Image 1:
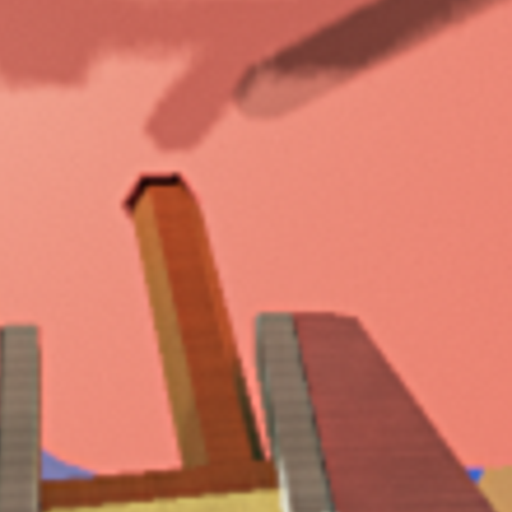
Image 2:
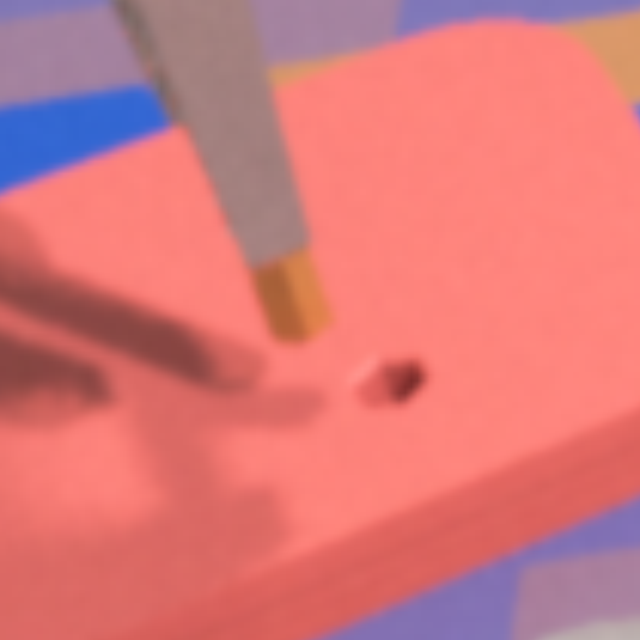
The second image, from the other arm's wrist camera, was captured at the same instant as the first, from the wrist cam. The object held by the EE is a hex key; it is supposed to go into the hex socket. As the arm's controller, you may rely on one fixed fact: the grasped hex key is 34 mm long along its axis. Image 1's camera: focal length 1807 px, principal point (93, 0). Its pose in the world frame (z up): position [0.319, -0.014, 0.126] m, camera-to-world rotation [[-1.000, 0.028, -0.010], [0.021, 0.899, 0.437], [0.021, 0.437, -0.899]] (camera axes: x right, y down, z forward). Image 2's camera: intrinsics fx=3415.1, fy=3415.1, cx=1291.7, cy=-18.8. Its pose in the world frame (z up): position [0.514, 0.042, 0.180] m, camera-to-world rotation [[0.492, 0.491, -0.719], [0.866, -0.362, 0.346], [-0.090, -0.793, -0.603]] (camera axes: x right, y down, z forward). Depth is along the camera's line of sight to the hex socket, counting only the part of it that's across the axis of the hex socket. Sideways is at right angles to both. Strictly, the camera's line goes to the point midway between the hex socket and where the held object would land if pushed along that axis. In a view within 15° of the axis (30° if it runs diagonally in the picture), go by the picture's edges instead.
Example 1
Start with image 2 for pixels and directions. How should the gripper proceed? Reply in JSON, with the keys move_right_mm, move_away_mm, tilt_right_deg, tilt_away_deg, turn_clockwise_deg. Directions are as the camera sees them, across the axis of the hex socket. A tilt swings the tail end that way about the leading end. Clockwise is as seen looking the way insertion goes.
{"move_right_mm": 4.5, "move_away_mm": 0.5, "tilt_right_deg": 0, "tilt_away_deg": -4, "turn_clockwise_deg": 1}
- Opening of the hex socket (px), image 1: (161, 203)
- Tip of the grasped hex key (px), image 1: (166, 209)
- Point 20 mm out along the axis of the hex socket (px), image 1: (178, 364)
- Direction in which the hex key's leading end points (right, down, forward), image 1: [-0.09, -0.44, 0.89]
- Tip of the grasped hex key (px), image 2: (302, 327)
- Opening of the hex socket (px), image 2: (389, 380)
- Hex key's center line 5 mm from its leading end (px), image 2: (282, 273)
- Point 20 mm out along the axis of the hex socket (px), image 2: (318, 177)
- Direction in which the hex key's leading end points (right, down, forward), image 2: [0.12, 0.83, 0.55]
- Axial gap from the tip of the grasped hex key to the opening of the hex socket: 8.0 mm
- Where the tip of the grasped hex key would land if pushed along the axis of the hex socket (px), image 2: (330, 405)
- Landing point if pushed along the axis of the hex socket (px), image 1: (159, 152)
